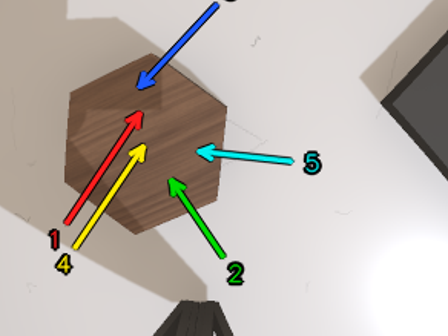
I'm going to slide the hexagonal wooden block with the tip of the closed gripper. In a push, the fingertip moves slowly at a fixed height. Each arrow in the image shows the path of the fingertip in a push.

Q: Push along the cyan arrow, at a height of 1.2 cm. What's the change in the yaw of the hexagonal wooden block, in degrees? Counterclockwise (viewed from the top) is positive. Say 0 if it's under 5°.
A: 0
